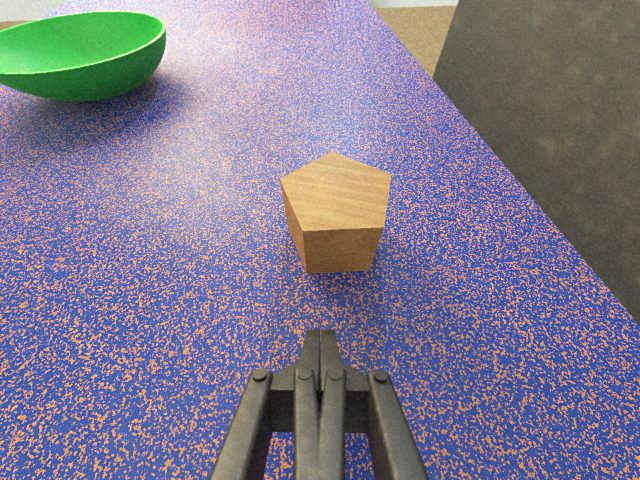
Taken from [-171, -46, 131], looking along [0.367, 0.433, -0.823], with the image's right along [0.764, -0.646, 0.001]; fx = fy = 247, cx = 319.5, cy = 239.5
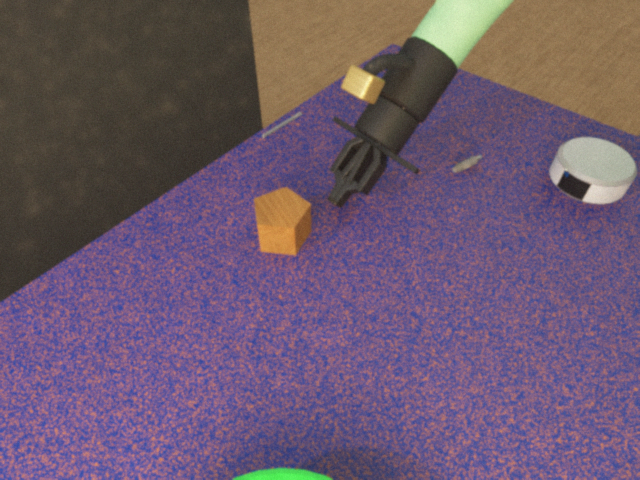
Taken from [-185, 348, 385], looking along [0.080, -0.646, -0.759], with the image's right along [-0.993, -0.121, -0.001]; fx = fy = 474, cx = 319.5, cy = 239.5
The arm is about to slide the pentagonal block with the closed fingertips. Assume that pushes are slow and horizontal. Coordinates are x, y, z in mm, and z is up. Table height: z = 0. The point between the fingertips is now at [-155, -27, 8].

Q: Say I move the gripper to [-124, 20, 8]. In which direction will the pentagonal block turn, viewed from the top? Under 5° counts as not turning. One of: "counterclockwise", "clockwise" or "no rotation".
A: clockwise
